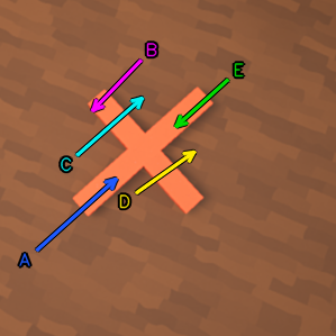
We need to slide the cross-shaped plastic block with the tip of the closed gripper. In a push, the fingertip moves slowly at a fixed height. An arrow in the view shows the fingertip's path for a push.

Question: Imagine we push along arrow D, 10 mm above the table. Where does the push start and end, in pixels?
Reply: From (136, 192) to (194, 152)

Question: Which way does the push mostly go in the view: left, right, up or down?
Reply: right

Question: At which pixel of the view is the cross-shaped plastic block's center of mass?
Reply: (144, 150)

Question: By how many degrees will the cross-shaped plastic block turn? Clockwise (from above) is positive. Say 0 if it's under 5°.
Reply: -30
